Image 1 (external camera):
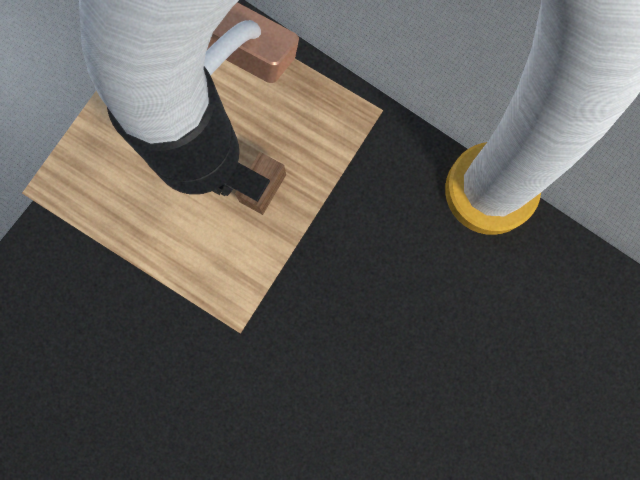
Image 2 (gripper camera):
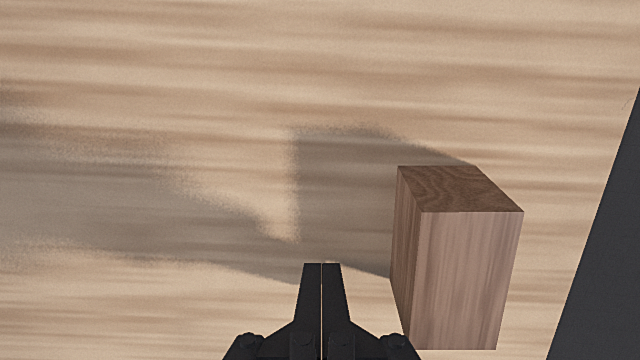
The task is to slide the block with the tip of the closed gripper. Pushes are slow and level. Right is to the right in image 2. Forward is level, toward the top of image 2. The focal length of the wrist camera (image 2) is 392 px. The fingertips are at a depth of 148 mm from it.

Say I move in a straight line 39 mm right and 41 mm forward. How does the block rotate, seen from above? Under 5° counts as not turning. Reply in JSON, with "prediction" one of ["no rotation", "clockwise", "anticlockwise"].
{"prediction": "clockwise"}

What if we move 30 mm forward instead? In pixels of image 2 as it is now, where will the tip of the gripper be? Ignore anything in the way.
[322, 207]
